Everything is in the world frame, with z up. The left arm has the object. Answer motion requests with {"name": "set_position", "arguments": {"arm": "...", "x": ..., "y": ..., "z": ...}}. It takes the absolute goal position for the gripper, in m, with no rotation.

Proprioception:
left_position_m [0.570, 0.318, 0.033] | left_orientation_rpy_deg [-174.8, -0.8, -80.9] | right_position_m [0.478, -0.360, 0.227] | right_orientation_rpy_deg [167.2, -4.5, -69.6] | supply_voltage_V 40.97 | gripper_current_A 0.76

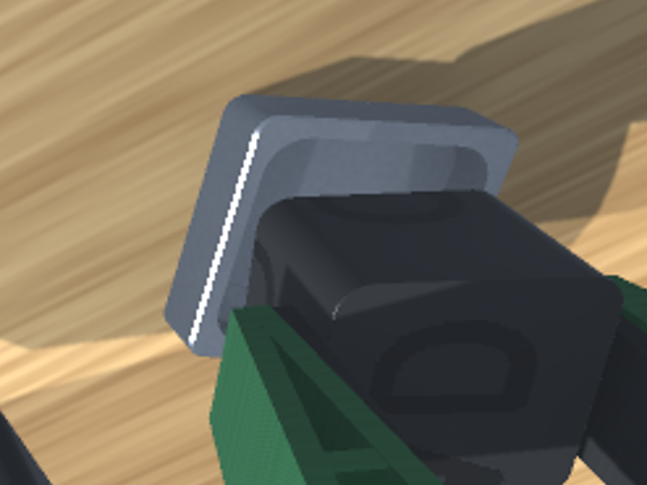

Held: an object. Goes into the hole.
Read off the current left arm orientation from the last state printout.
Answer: [-174.8, -0.8, -80.9]
